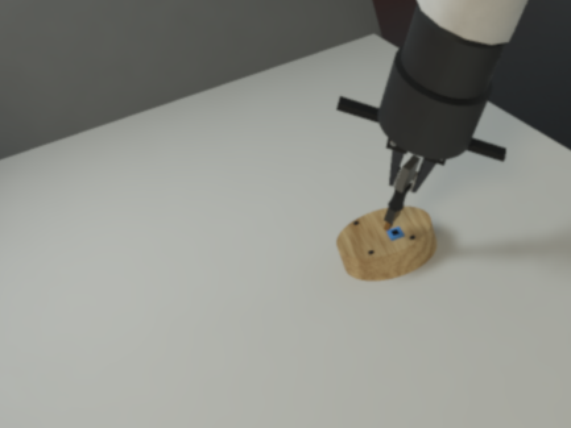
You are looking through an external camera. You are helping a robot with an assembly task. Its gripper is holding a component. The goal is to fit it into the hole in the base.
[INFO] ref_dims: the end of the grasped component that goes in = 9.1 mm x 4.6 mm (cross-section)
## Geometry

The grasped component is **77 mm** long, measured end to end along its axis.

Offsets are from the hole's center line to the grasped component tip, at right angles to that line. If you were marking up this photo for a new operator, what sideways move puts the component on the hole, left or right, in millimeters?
Right, 5 mm

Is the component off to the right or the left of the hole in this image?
The left

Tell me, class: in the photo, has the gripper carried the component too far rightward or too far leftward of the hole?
It has carried it too far leftward.

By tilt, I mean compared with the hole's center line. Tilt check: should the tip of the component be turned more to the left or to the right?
right

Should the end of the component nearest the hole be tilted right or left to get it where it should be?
right

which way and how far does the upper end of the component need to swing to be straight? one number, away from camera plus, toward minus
+22.5°

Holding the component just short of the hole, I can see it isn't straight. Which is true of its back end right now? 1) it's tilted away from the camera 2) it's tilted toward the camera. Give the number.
2
